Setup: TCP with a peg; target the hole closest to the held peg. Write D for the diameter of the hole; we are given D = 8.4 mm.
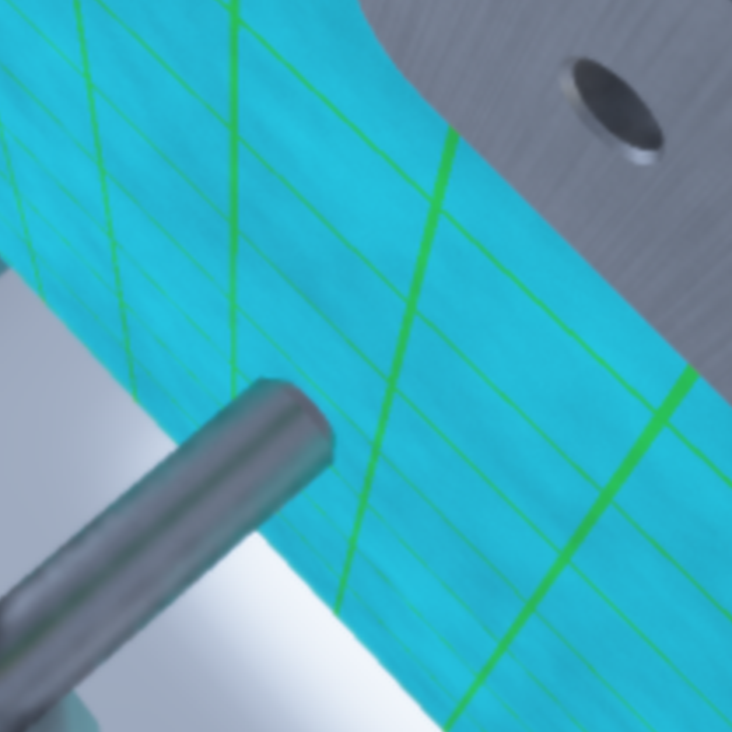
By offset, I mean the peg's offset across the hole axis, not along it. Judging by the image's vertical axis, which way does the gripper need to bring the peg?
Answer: Up

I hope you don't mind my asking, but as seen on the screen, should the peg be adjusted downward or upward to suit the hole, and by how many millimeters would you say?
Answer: Upward, 2.0 mm

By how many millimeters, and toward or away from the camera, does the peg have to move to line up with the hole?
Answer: 1.8 mm toward the camera.

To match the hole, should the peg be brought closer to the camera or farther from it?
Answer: Closer
